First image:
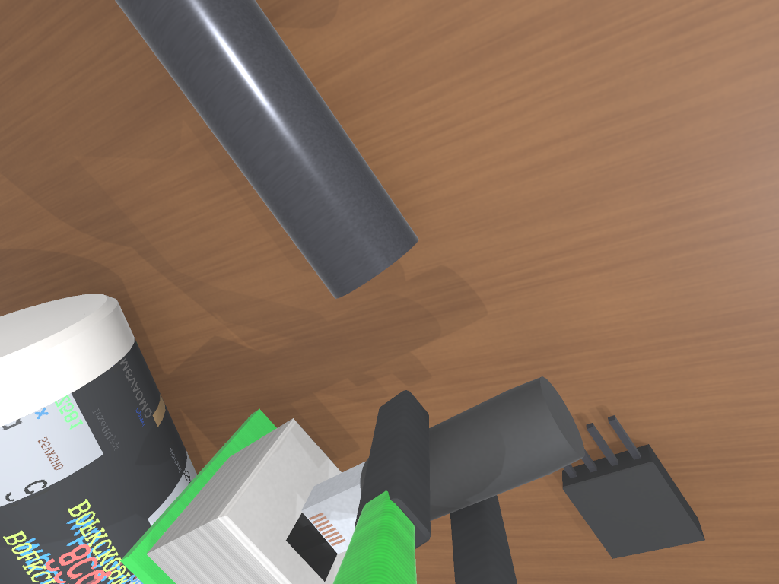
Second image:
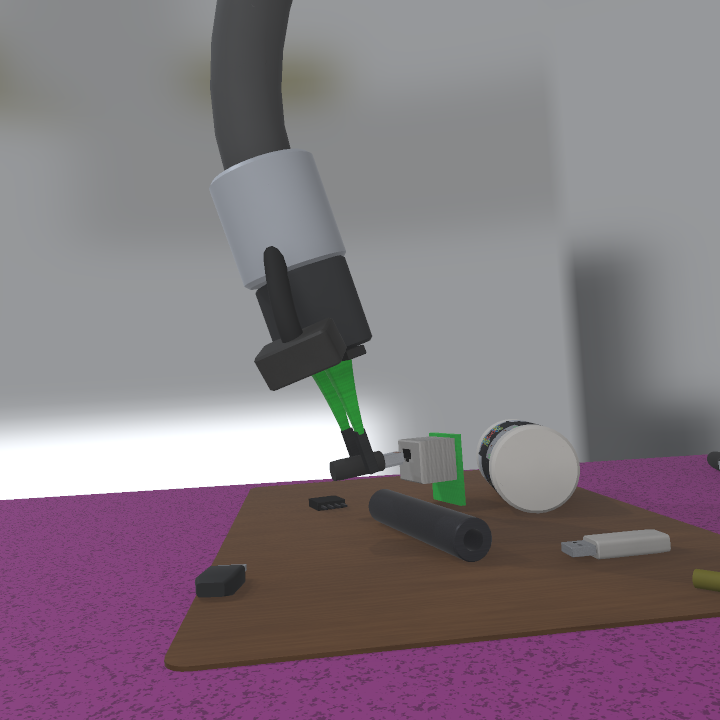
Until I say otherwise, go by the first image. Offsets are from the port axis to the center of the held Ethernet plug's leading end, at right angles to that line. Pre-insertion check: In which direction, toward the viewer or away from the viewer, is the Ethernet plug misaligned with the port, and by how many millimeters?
Toward the viewer, 1.8 mm
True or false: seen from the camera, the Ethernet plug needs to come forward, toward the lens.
False
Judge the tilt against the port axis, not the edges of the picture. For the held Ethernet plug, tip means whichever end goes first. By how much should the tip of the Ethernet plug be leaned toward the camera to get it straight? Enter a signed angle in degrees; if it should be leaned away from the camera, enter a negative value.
-7°
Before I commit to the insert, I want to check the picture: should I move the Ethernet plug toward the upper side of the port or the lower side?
Move it toward the lower side in the picture.
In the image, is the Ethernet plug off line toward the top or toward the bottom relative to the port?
Toward the top
